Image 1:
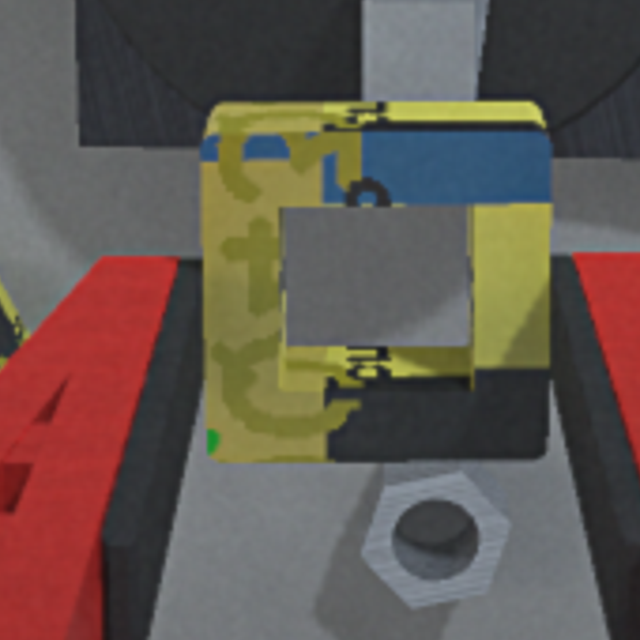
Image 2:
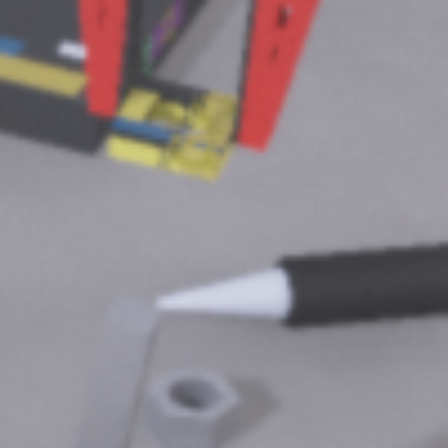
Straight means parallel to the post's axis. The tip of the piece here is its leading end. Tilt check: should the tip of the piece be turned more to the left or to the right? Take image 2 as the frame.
left
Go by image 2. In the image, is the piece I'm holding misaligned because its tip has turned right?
Yes
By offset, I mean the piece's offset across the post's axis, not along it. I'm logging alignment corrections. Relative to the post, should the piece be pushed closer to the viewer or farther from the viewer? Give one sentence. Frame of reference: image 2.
It should be pushed closer to the viewer.
